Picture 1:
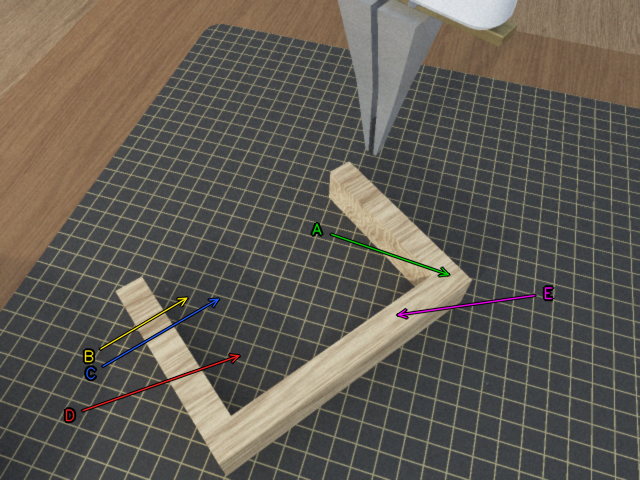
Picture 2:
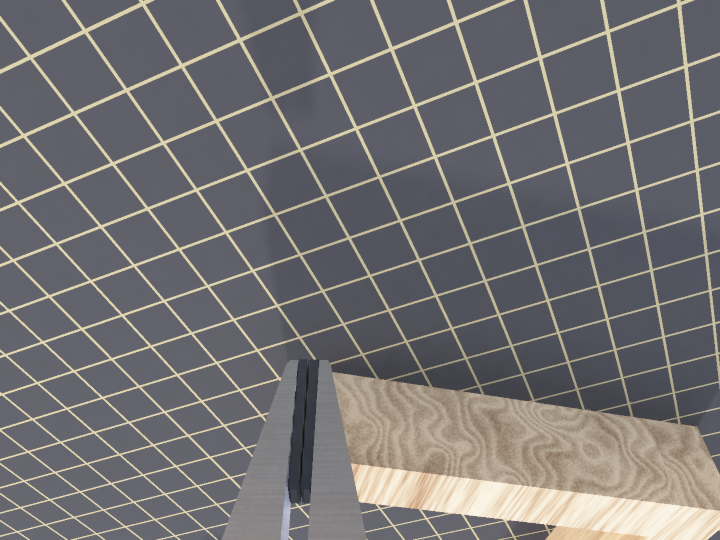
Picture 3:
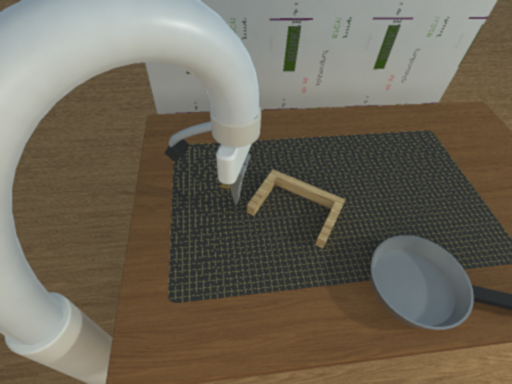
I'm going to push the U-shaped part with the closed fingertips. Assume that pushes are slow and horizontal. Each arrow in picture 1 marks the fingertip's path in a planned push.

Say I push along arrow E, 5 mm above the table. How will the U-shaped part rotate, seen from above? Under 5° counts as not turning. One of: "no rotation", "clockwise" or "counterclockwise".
counterclockwise
